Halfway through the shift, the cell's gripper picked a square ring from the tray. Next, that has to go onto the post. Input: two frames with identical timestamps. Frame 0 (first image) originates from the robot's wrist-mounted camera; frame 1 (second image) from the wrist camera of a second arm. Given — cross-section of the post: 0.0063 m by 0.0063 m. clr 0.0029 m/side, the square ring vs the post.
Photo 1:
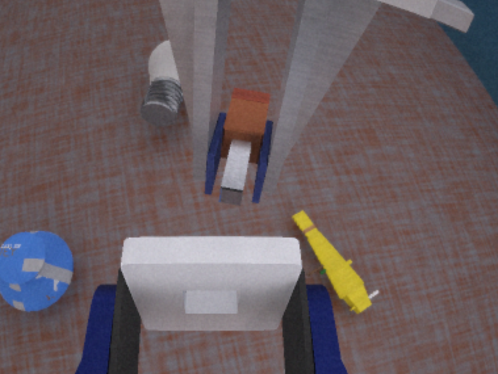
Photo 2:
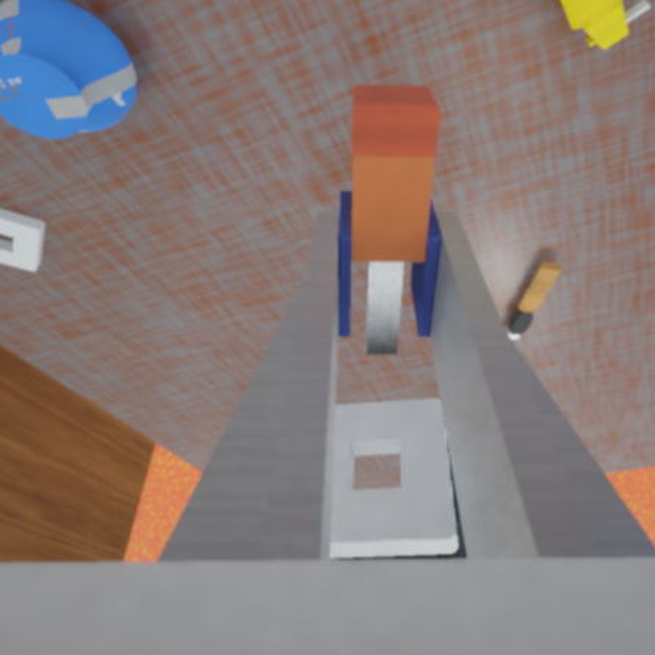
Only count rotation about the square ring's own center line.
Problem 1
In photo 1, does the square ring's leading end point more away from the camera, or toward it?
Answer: Away
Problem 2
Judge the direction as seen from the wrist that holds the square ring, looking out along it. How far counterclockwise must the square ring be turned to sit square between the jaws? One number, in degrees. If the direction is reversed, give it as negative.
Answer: 0
